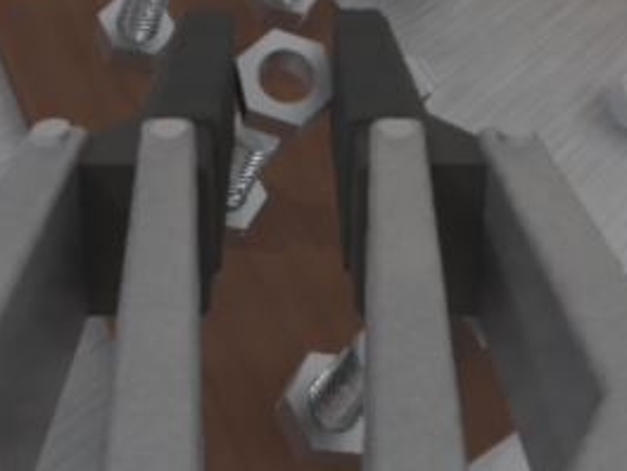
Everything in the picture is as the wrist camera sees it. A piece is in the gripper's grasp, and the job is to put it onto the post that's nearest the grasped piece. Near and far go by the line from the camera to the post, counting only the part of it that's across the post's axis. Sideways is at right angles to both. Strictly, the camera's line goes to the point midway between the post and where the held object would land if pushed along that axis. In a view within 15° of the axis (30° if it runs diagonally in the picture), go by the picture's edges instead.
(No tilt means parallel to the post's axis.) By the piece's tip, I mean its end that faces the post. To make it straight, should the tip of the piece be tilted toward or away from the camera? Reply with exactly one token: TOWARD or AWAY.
TOWARD

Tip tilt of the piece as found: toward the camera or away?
As found, the tip is tilted 14.5° away from the camera.

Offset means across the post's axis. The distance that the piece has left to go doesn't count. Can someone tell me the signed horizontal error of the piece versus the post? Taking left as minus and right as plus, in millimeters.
+1 mm

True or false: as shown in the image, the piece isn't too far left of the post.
True

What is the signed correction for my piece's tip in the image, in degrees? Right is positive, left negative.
-3.7°

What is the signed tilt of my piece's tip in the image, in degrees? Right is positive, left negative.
3.7°

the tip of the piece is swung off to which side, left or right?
right
